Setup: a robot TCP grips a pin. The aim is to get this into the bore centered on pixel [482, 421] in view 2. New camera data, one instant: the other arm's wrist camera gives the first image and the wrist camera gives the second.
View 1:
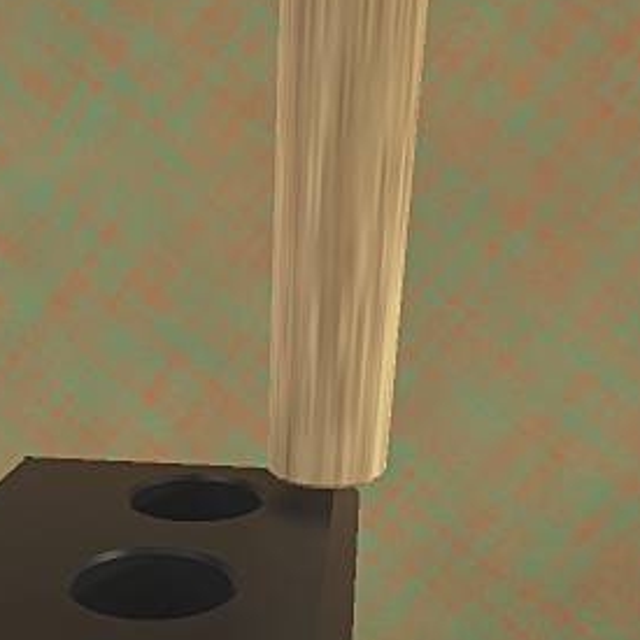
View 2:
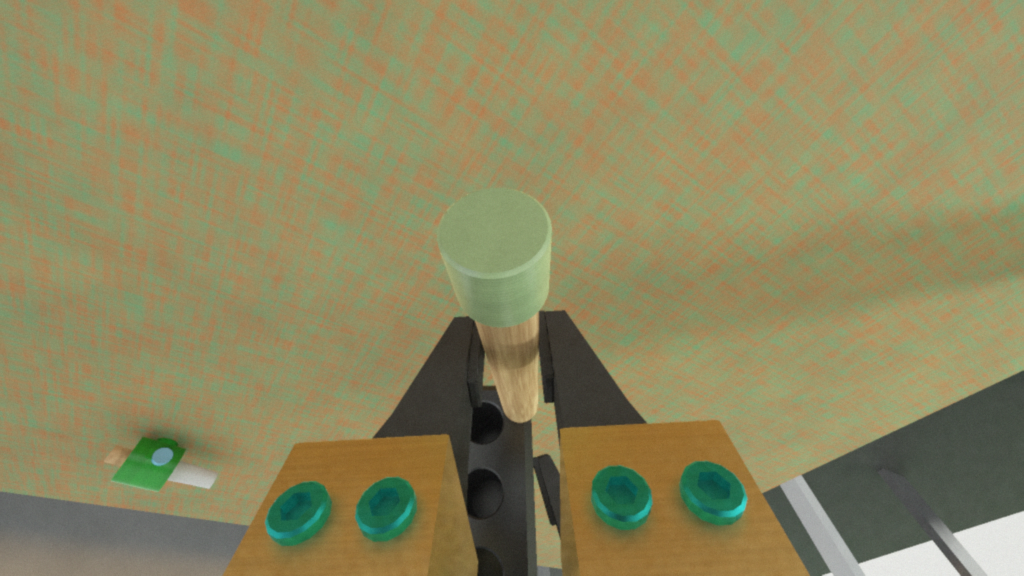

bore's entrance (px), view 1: x=195, y=496
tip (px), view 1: x=325, y=470
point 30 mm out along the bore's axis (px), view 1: x=199, y=148
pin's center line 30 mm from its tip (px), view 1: x=345, y=118
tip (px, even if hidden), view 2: x=520, y=404
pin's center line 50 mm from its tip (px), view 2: x=511, y=345
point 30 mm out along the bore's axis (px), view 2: x=470, y=392
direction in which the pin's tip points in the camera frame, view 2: [0.05, 0.50, 0.86]
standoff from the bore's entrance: 1.7 mm
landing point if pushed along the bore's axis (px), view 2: x=520, y=406
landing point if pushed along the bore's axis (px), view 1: x=324, y=487

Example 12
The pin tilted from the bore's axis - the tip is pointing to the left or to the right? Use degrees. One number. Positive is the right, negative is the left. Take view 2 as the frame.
+1

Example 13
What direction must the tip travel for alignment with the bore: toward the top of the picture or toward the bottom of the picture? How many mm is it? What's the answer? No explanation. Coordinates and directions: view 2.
down, 4.7 mm

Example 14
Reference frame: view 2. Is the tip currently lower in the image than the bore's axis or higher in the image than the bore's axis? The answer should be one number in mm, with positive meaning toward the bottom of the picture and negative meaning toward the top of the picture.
-4.7

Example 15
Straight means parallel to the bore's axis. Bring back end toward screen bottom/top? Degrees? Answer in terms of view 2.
Toward screen top, 2°

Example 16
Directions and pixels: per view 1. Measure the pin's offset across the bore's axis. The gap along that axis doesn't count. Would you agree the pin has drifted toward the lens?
No

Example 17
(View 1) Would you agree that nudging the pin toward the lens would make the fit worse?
No
